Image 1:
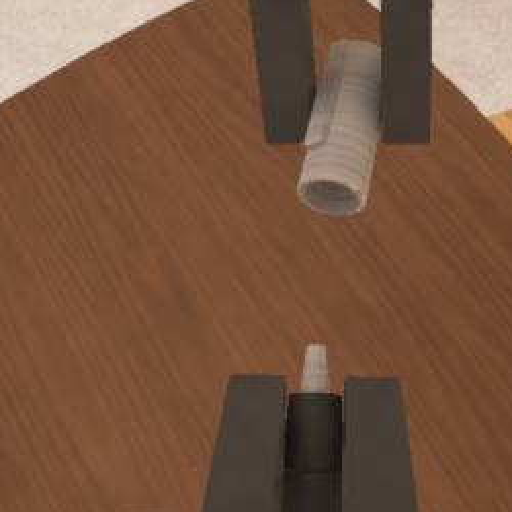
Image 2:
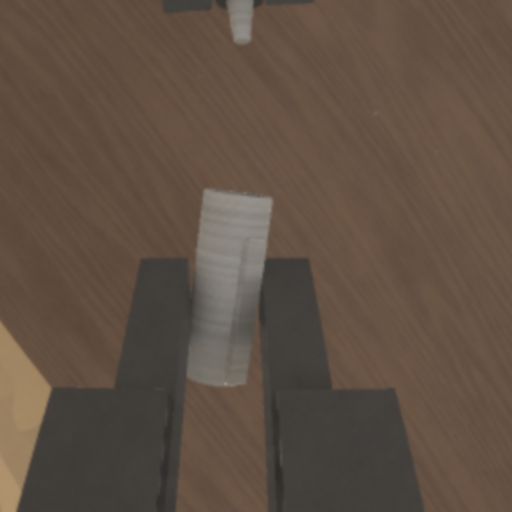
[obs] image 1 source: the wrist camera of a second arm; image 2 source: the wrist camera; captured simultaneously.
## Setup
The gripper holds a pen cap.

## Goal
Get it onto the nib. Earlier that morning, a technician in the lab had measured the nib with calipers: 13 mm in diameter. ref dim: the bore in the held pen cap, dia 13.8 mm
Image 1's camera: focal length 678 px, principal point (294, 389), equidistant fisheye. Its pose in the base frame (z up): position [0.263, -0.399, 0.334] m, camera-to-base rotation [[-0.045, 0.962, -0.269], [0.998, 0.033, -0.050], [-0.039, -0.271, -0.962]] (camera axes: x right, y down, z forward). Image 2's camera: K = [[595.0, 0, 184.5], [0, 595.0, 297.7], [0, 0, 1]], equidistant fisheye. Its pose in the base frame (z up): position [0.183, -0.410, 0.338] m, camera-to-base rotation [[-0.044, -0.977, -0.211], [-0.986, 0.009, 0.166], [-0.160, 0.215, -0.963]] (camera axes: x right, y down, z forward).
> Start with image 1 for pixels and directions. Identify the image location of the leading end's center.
(331, 198)

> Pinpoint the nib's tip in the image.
(316, 346)

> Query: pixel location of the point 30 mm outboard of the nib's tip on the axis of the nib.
(318, 219)

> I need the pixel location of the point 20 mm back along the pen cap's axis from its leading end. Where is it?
(345, 133)

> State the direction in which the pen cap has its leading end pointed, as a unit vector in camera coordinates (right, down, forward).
[-0.21, 0.94, -0.26]

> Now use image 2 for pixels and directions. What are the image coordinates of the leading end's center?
(238, 193)

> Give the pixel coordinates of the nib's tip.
(242, 41)

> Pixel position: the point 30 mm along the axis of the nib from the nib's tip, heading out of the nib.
(247, 161)

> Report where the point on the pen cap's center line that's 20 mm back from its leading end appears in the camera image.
(227, 274)

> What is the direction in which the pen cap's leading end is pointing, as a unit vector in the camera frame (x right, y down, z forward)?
[0.12, -0.96, -0.24]

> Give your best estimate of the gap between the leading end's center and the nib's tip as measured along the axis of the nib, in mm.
37.0

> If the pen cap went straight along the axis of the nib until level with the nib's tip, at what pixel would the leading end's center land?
(232, 46)

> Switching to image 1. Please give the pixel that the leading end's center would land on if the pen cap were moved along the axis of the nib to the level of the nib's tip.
(328, 350)

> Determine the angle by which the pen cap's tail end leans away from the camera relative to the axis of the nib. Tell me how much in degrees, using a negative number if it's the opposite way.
8

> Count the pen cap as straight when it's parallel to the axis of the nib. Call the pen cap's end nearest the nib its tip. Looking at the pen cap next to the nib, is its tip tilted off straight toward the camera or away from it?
Its tip is tilted off toward the camera.

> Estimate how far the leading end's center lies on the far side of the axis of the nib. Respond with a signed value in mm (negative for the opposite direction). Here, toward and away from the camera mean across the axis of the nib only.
3.5

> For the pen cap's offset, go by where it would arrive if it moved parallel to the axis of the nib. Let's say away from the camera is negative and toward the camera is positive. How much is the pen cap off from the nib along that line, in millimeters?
-3.5 mm

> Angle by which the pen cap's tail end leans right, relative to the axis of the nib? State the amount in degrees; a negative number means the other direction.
10

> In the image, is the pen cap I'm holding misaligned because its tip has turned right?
No

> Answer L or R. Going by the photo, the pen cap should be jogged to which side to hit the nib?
L

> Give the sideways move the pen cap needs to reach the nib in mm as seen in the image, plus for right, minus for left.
-2.7 mm

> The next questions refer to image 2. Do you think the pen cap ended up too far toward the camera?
No

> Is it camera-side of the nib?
No.
